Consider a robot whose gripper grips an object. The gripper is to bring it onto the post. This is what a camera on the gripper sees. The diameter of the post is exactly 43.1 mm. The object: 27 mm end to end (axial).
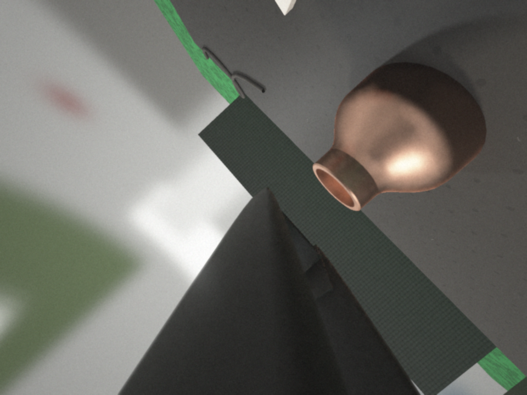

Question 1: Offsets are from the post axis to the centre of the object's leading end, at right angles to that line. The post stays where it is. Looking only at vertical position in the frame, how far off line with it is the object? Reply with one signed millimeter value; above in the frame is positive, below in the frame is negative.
-3 mm
